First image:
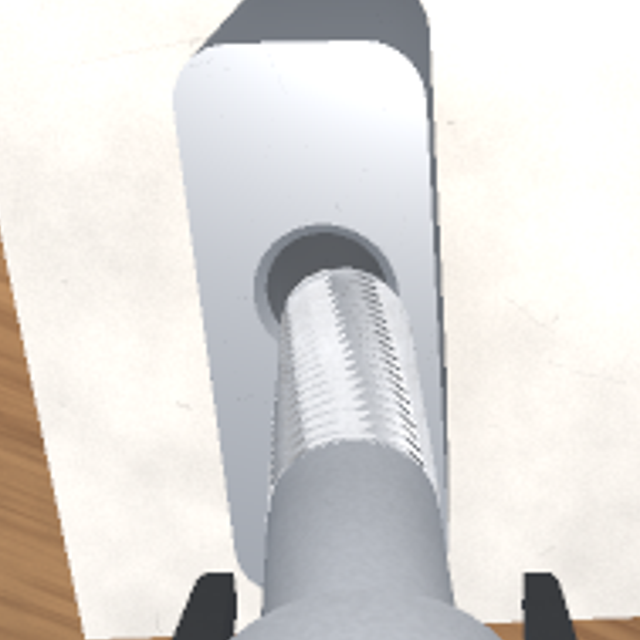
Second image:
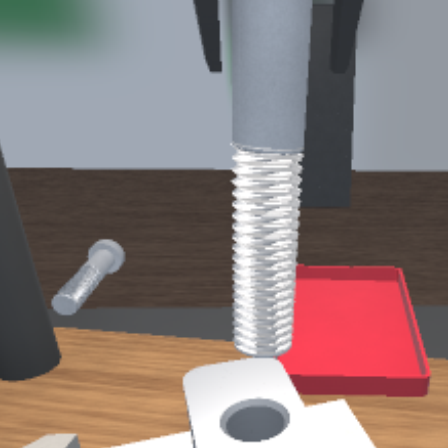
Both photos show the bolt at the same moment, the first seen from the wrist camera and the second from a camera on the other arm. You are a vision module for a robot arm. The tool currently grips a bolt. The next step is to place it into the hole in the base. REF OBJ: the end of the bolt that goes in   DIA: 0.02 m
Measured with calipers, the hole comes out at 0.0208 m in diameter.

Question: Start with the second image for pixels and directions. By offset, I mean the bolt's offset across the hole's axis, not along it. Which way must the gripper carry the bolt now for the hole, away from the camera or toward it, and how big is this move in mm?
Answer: Toward the camera, 4.8 mm.
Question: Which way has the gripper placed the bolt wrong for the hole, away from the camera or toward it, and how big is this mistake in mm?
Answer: Away from the camera, 4.8 mm.
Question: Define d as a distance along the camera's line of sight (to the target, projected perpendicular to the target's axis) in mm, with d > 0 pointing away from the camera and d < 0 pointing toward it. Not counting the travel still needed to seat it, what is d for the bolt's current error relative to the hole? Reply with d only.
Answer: 4.8
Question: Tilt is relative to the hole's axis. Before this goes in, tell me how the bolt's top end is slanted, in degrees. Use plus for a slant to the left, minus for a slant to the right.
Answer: -4°
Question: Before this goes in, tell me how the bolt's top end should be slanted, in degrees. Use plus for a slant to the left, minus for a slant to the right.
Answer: +4°
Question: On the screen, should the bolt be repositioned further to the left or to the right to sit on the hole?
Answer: It should be repositioned further to the left.
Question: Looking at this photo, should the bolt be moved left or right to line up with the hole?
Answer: It should be moved left.
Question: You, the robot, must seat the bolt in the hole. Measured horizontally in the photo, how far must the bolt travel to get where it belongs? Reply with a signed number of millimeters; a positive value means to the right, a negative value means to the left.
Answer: -4.3 mm
